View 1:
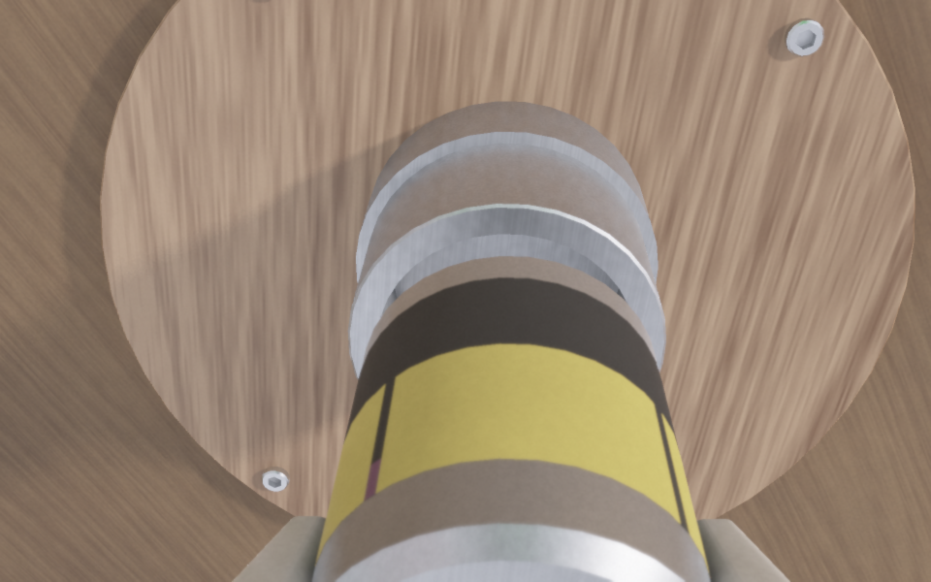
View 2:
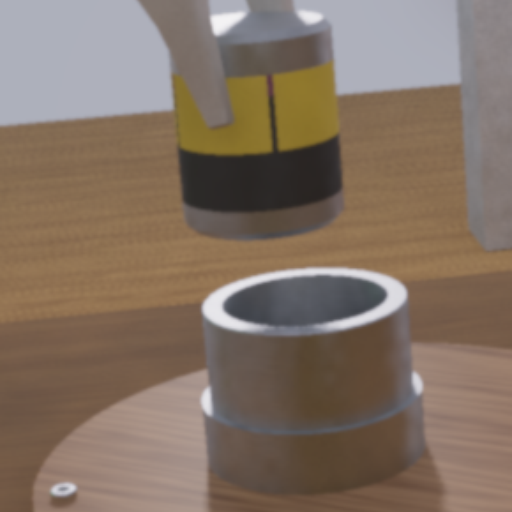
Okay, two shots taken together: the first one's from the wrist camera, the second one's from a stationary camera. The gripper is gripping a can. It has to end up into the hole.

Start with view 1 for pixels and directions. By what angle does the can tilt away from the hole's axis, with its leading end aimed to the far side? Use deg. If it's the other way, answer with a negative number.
0

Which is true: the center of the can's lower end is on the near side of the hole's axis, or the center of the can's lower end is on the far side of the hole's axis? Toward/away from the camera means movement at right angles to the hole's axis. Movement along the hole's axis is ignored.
near side

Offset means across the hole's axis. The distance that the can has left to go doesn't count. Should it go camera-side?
No.
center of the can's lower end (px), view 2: [264, 220]
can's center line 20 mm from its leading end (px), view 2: [258, 139]
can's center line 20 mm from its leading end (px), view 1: [509, 479]
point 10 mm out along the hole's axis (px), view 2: [301, 259]
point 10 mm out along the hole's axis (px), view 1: [505, 387]
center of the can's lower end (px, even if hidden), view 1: [508, 375]
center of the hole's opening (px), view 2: [304, 299]
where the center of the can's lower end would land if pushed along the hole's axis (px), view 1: [508, 300]
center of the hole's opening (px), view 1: [505, 348]
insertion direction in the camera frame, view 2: [0.07, 0.97, 0.21]

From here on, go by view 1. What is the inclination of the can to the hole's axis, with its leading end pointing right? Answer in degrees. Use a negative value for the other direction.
0
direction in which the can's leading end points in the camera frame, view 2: [0.07, 0.97, 0.21]
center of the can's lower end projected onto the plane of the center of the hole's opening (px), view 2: [271, 296]

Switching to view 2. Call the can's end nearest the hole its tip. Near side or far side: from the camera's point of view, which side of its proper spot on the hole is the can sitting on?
Far side

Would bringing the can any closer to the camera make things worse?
No

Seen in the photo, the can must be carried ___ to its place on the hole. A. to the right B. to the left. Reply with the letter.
A

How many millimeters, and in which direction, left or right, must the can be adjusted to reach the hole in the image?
8.0 mm, right
